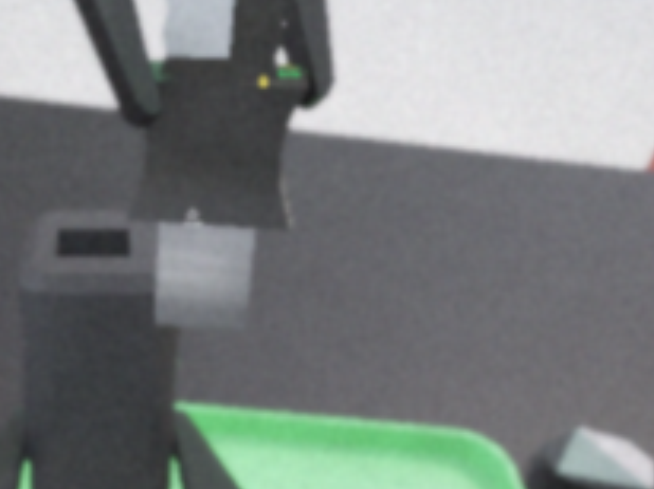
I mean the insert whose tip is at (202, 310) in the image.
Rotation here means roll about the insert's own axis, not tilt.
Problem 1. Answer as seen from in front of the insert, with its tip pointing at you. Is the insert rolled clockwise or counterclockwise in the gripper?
Counterclockwise
